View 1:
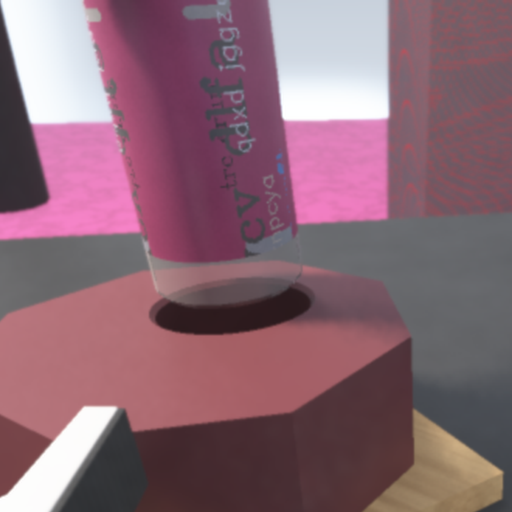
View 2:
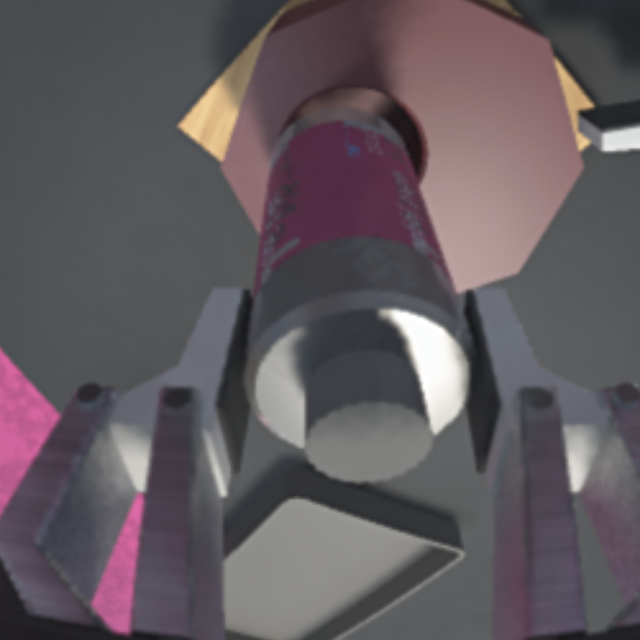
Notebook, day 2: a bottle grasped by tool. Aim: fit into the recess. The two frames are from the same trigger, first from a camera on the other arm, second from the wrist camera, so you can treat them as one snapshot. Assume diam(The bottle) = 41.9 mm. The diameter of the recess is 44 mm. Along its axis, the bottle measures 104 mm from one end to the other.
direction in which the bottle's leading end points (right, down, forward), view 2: [-0.07, -0.55, 0.83]
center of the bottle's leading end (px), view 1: (231, 280)
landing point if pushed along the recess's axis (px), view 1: (234, 298)
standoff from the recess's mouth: 5.3 mm
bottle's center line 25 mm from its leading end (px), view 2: (343, 209)

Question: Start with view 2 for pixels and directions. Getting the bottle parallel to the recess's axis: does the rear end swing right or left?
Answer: left

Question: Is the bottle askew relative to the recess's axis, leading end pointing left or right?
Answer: left
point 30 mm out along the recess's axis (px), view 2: (351, 202)
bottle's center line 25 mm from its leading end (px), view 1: (215, 195)
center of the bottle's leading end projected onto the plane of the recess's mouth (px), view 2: (339, 162)
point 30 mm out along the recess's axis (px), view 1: (218, 198)
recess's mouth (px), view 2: (352, 157)
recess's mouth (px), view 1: (234, 303)
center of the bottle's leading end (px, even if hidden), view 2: (339, 169)

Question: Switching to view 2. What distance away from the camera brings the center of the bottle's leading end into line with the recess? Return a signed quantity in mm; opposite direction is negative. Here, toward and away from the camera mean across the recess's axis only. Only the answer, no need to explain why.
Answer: -2.0

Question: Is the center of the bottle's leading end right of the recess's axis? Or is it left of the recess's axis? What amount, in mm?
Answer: 3.9 mm left

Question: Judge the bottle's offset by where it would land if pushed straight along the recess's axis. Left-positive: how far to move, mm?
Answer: -3.9 mm
